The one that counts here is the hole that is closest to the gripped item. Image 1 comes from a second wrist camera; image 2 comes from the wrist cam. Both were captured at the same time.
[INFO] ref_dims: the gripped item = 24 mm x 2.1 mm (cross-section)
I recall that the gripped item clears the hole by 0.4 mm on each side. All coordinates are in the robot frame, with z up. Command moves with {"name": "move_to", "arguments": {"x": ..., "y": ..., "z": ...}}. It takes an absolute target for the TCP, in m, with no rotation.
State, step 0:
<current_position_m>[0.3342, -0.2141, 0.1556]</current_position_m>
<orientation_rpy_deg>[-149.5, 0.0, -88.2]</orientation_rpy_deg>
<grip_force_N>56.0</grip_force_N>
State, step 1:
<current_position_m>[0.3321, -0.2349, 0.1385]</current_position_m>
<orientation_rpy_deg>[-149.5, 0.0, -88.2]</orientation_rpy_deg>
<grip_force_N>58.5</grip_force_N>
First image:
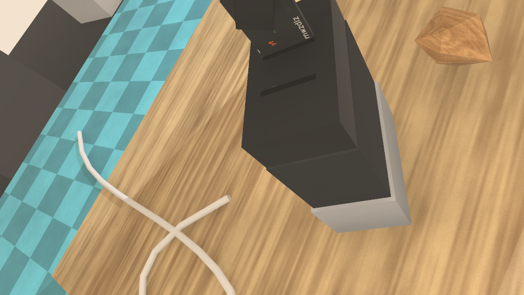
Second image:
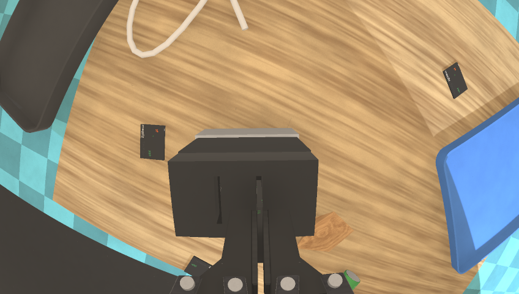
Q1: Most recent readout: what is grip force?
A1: 58.5 N

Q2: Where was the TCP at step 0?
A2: [0.3342, -0.2141, 0.1556]

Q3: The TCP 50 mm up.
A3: {"name": "move_to", "arguments": {"x": 0.3321, "y": -0.2349, "z": 0.1885}}
